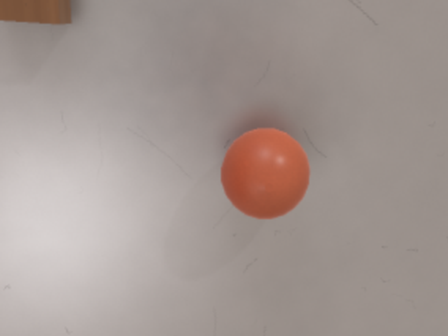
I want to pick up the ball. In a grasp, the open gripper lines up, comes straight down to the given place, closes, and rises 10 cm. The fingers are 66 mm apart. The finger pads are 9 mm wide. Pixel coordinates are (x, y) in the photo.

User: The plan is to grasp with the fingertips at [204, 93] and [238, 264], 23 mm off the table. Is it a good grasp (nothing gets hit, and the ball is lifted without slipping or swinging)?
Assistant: No.
